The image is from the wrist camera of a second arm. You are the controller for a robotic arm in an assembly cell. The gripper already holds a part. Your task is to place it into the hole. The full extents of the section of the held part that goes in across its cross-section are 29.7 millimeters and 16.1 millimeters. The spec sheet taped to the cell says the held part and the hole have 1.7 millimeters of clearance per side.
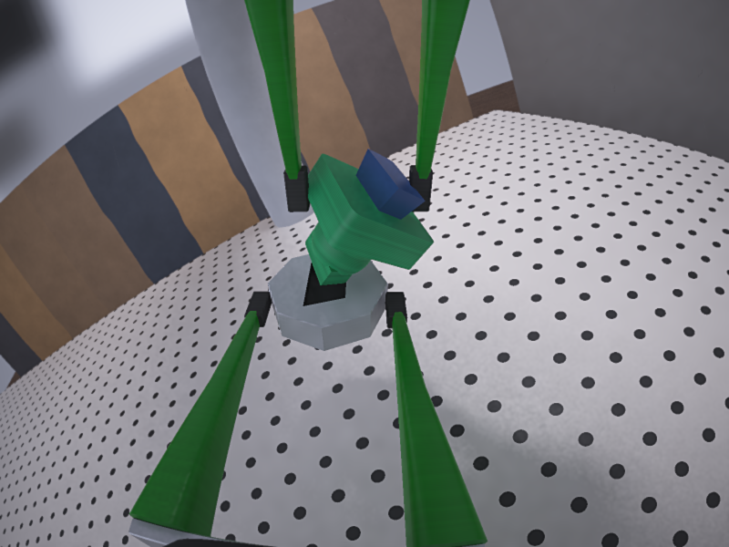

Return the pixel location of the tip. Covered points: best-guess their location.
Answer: [325, 266]
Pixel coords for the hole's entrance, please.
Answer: [326, 282]
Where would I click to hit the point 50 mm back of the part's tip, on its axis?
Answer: [385, 186]
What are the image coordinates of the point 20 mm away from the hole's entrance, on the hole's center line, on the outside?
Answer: [323, 249]
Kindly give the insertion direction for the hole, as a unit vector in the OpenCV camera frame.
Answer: [0.00, 0.79, 0.62]
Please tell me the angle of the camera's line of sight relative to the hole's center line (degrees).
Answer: 51°
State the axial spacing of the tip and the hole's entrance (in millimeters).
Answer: 8.4 mm
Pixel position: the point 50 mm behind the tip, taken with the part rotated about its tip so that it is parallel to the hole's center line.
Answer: [318, 170]
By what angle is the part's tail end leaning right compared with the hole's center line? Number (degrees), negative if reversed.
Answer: 34
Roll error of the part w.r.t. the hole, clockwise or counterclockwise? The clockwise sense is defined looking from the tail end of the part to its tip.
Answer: counterclockwise
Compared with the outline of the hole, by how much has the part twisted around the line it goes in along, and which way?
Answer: Anticlockwise, 24°.
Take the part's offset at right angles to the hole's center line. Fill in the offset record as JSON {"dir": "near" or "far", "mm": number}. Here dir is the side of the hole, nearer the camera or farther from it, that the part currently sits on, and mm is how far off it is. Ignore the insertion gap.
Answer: {"dir": "far", "mm": 2.2}
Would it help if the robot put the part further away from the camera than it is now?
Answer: No
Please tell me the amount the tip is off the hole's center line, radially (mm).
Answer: 2.2 mm
